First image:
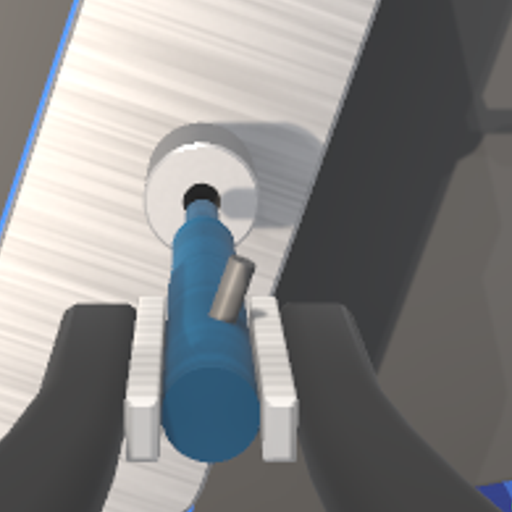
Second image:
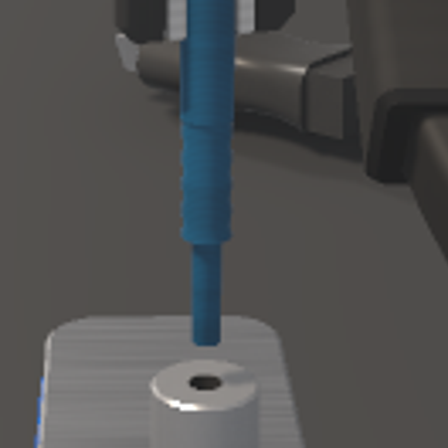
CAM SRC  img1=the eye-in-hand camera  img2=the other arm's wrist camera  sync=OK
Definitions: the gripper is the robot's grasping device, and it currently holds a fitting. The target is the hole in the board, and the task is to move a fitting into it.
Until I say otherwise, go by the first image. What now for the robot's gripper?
It's lined up and straight, so slide it straight in.
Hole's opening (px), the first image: (201, 201)
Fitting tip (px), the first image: (202, 215)
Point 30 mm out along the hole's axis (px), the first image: (204, 278)
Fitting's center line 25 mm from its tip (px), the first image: (205, 282)
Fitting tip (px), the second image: (206, 340)
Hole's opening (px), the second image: (205, 382)
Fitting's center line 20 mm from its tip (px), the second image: (206, 180)
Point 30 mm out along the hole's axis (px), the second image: (205, 142)
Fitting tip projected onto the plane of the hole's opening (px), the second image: (206, 383)
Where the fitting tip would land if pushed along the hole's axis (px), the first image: (201, 203)
